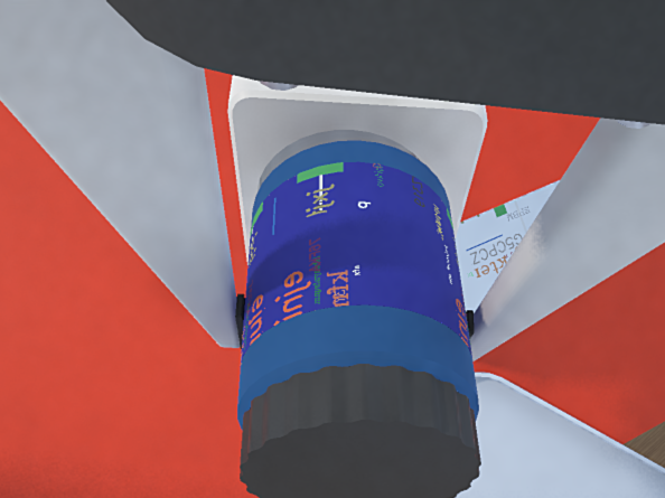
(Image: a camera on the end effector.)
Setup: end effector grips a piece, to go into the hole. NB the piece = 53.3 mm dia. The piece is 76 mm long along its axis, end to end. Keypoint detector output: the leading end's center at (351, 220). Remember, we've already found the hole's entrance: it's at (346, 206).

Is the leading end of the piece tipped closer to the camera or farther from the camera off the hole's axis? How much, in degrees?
1.5° farther
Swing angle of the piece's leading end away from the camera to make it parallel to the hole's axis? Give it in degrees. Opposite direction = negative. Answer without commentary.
-1.5
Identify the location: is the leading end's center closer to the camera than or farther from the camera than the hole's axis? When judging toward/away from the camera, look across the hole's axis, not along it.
closer
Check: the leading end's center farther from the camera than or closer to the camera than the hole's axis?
closer
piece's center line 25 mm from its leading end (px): (354, 290)
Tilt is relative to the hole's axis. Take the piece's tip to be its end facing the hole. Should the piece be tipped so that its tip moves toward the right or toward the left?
Its tip should move toward the right.
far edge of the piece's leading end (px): (350, 280)
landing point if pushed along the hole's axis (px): (351, 166)
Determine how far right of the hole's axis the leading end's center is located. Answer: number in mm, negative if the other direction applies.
1.5
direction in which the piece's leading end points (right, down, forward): [-0.03, -0.86, 0.51]
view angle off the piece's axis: 43.4°
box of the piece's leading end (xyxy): [260, 142, 441, 280]
